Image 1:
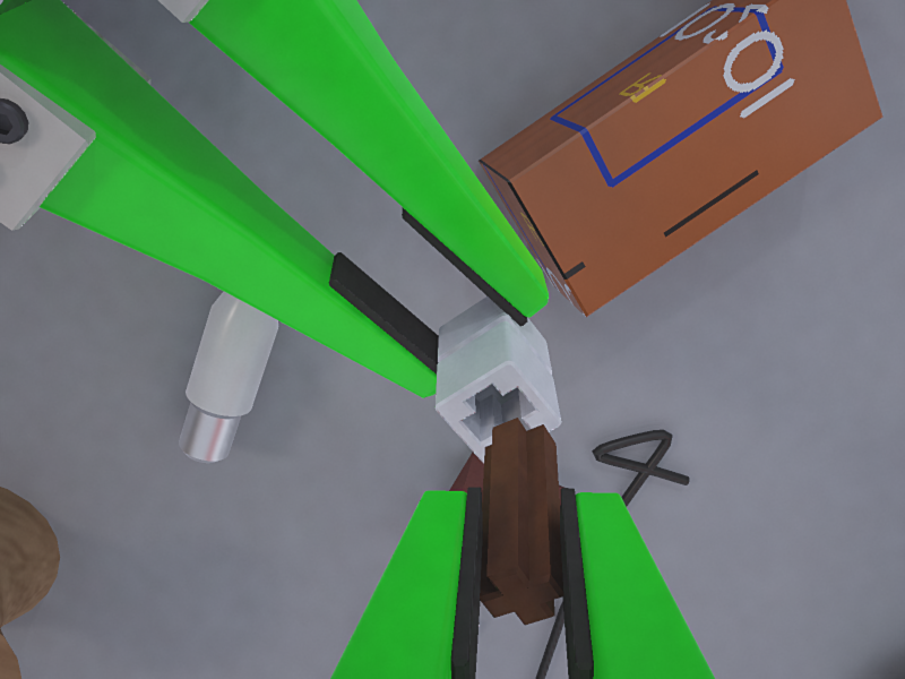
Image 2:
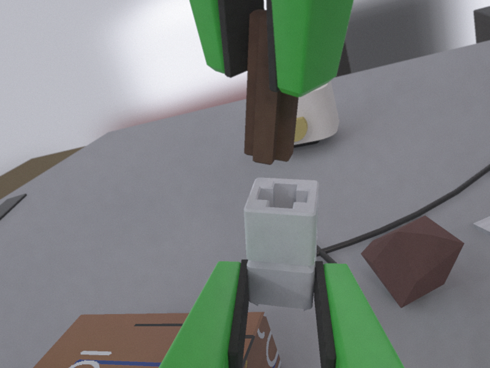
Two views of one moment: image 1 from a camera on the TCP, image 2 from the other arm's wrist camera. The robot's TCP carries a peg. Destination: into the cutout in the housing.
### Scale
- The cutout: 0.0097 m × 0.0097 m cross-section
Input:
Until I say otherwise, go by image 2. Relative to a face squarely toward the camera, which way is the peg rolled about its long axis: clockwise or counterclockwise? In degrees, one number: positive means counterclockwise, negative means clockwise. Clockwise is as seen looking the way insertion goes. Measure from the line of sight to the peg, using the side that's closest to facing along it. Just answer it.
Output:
-14
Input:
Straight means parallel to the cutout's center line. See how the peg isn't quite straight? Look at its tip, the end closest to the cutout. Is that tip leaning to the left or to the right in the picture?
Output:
Left
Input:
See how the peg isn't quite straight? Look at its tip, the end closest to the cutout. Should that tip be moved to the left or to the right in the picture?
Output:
Right
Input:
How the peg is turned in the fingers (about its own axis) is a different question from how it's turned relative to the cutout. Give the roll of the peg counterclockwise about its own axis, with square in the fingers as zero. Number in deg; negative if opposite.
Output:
27
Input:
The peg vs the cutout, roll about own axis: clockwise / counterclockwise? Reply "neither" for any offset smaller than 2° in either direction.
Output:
clockwise
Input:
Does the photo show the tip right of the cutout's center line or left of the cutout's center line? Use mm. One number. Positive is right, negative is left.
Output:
-2.7
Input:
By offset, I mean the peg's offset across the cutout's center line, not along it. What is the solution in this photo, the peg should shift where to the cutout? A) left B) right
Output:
B
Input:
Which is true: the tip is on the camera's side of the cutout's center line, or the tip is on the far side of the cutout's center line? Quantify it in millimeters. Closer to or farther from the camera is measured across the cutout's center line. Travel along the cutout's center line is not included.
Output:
0.8 mm to the far side
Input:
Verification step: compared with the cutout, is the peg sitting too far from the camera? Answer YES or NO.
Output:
YES
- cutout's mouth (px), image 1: (498, 416)
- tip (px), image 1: (520, 443)
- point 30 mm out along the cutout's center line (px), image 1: (509, 571)
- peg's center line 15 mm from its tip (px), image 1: (520, 525)
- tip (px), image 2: (268, 155)
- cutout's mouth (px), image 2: (283, 194)
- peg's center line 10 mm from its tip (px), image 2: (272, 105)
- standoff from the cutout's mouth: 8.1 mm
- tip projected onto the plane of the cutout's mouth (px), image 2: (269, 192)
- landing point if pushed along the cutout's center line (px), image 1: (516, 408)
